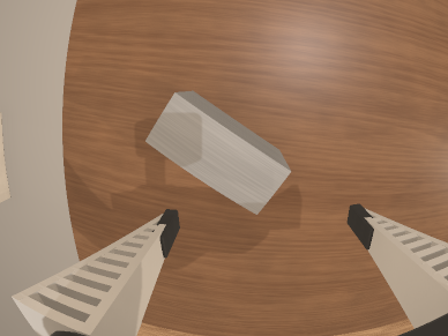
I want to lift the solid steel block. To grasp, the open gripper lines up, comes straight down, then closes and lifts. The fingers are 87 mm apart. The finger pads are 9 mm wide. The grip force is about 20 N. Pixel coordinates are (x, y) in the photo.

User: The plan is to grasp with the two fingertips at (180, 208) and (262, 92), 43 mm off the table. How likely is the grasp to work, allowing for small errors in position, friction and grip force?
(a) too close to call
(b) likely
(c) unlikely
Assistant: b
